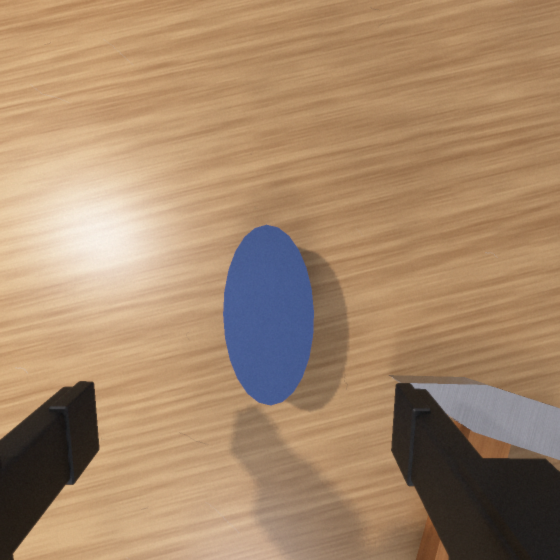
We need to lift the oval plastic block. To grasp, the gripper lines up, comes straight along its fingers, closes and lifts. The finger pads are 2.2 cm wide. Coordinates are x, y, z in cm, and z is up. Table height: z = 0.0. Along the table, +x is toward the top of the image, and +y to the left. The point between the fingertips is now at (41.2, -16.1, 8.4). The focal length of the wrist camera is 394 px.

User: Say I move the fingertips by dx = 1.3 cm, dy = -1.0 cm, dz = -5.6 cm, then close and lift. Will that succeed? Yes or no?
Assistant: Yes
